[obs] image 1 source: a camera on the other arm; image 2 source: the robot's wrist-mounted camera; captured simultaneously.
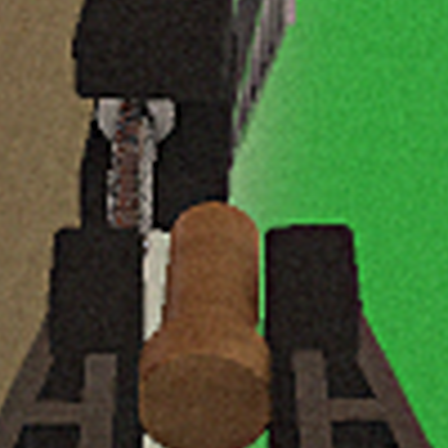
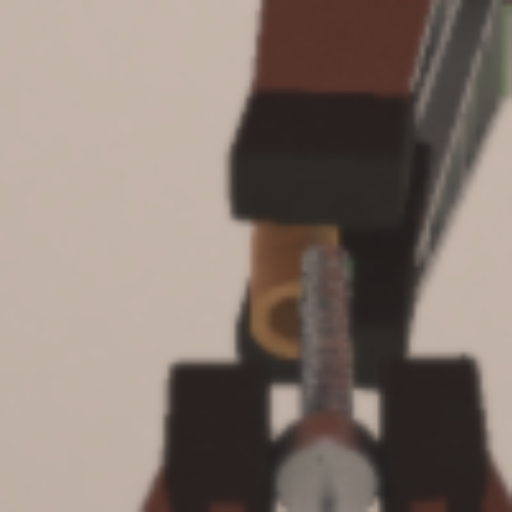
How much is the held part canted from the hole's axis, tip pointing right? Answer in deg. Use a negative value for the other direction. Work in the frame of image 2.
0.7
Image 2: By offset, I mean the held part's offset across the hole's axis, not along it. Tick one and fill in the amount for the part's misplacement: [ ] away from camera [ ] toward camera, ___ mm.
Toward camera, 10 mm
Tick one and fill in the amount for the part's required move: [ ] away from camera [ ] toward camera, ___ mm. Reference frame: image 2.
Away from camera, 10 mm
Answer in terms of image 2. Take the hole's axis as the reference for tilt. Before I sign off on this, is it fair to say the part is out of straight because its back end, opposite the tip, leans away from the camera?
No
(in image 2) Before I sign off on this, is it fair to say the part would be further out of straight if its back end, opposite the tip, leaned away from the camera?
No
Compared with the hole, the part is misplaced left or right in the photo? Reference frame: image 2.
Right
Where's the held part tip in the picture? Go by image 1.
x=127, y=250
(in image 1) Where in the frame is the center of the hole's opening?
x=215, y=241
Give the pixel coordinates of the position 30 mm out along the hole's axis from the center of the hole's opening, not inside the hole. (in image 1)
x=223, y=116
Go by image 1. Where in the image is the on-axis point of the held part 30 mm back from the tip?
x=134, y=124
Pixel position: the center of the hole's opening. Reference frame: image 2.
x=295, y=321
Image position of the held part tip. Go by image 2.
x=325, y=262
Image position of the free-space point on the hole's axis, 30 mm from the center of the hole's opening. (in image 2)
x=297, y=508
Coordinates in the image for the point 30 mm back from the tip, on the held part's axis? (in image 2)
x=326, y=438
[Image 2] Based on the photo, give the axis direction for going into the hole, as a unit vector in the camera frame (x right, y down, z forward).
[-0.04, -0.35, 0.94]
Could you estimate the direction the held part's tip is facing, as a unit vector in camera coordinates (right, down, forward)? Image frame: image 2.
[-0.02, -0.30, 0.95]
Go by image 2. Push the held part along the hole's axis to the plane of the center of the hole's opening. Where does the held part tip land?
x=325, y=244
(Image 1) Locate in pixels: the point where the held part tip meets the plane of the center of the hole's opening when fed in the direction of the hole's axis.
x=124, y=265
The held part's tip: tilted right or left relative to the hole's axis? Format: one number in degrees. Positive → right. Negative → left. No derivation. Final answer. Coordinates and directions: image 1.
2.7
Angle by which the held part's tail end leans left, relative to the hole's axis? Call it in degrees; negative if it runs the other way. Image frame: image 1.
2.7
